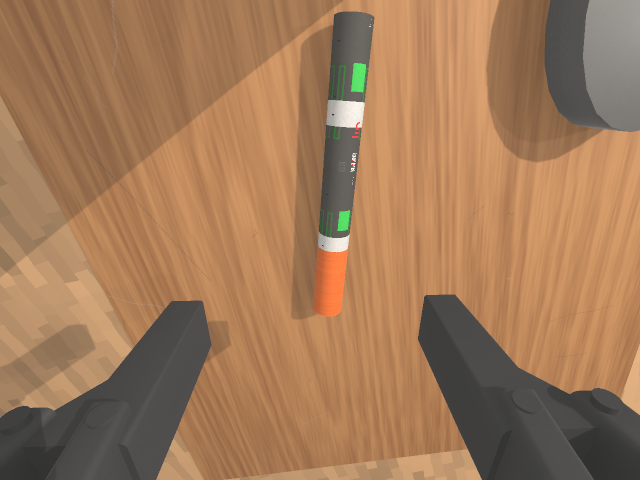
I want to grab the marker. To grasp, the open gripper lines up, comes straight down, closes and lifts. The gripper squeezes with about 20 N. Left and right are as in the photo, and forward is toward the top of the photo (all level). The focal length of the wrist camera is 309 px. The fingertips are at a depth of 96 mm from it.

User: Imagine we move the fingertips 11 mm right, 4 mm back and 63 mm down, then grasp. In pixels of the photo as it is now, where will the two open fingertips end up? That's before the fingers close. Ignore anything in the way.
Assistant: [269, 246] and [401, 243]

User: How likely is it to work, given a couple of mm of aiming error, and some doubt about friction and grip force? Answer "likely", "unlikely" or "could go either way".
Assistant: unlikely
